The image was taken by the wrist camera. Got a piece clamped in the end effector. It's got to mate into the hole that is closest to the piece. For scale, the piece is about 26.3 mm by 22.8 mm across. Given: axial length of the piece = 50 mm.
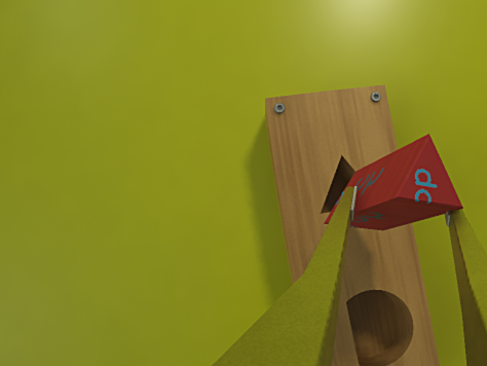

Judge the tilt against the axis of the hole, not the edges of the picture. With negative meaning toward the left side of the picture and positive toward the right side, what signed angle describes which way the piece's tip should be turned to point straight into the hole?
+17°
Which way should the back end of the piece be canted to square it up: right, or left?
It should be canted left.
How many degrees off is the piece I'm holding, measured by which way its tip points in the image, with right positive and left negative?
-17°
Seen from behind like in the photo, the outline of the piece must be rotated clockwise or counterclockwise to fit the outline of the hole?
counterclockwise
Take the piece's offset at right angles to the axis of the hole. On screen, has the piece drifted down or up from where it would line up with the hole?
Down
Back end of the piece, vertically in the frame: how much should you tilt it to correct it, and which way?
5°, down
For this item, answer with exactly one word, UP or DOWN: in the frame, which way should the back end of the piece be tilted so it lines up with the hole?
DOWN
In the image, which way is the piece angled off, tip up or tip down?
Tip down
